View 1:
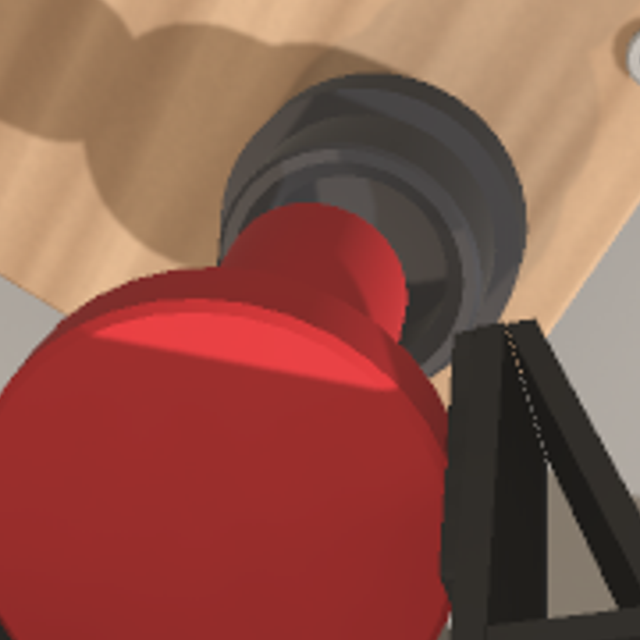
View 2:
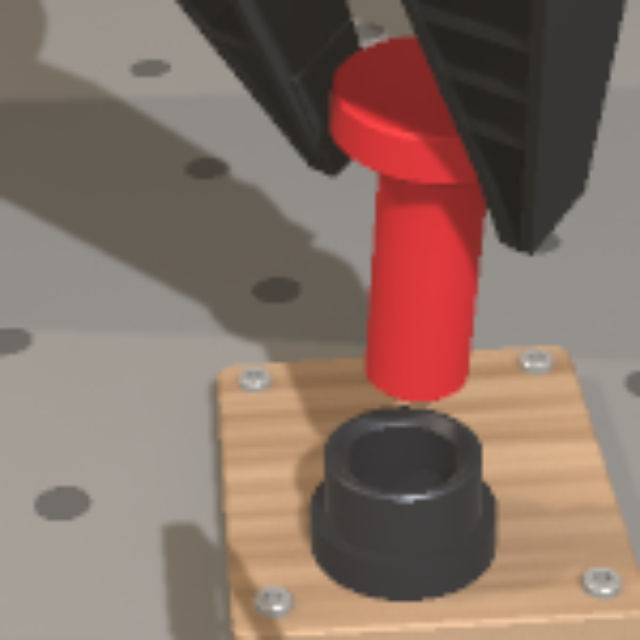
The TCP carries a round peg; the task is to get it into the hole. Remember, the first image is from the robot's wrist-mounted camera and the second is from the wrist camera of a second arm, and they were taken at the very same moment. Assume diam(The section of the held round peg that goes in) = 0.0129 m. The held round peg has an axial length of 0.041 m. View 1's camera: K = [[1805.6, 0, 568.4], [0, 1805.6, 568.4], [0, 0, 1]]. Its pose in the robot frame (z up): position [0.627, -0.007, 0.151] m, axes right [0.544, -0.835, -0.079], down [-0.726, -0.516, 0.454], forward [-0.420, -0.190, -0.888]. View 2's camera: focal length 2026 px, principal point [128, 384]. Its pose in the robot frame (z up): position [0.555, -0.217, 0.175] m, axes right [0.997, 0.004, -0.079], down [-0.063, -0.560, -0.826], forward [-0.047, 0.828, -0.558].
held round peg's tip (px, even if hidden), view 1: [315, 290]
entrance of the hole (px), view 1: [348, 276]
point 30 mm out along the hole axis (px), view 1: [255, 430]
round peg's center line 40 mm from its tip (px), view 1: [218, 530]
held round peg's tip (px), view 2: [415, 375]
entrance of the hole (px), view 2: [402, 449]
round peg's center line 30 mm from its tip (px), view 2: [433, 169]
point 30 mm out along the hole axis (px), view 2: [401, 246]
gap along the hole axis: 10.3 mm
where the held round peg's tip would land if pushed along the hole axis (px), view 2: [415, 442]
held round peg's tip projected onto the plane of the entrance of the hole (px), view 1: [343, 246]
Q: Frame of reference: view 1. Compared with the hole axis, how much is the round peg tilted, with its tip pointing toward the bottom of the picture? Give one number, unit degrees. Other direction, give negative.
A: 1
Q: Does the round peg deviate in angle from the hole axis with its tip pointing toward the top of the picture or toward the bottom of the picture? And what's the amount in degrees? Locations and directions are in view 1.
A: down, 1 degree
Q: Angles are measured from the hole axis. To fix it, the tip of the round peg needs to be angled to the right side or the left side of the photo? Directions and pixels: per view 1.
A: It needs to be angled to the right side.
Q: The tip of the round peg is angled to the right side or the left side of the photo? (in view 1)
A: It is angled to the left side.
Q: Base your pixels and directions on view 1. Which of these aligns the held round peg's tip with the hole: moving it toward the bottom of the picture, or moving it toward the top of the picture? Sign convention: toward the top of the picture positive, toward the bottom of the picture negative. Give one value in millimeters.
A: -2.3
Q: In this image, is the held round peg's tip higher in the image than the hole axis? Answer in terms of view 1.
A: yes
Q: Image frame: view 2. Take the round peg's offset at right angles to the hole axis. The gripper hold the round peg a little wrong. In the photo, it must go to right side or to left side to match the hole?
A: Left side
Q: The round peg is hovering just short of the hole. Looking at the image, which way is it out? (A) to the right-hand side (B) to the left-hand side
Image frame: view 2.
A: A
